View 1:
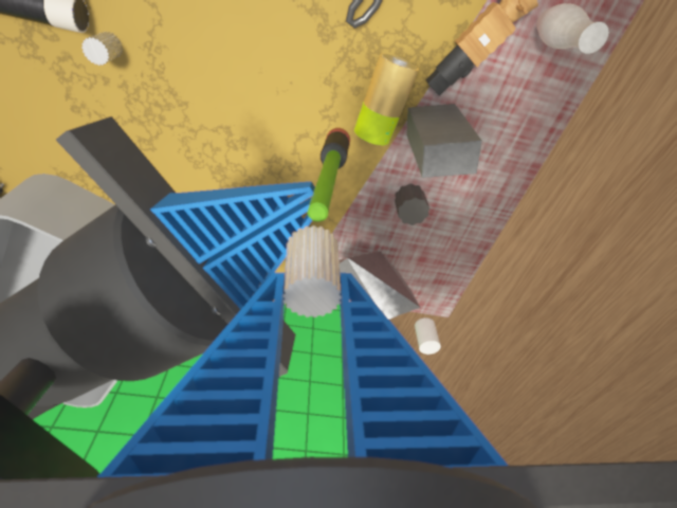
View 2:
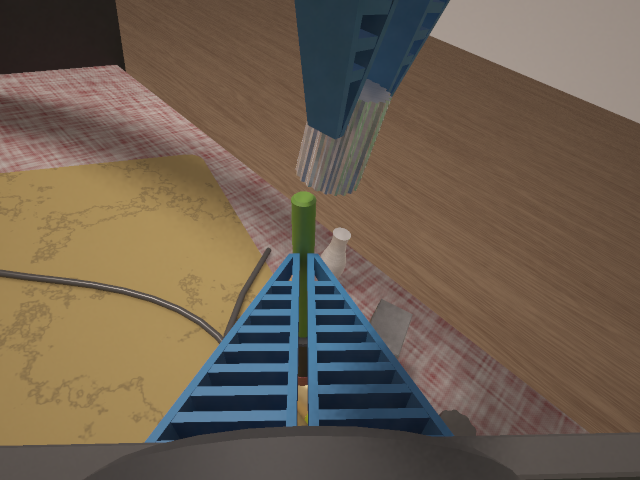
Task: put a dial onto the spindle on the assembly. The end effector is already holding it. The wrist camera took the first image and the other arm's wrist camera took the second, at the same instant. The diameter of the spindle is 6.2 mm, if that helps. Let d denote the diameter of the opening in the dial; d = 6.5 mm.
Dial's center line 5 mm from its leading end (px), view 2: [333, 156]
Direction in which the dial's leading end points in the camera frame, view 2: [-0.24, 0.73, 0.64]
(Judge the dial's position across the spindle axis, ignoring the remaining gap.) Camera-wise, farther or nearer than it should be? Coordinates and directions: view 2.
Nearer
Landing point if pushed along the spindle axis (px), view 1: [316, 232]
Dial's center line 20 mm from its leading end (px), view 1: [312, 297]
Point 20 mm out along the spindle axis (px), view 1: [308, 246]
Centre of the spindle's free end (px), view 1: [317, 213]
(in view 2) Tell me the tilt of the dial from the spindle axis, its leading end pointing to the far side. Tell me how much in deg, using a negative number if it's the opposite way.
-0.8
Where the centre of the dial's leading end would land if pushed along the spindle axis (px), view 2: [325, 206]
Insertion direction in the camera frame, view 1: [0.07, -0.51, 0.86]
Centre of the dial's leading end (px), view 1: [312, 246]
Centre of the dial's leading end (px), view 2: [327, 176]
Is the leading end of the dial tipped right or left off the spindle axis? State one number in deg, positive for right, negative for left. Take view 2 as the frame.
-12.0
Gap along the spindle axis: 8 mm
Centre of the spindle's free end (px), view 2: [303, 196]
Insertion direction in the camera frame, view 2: [-0.04, 0.74, 0.67]
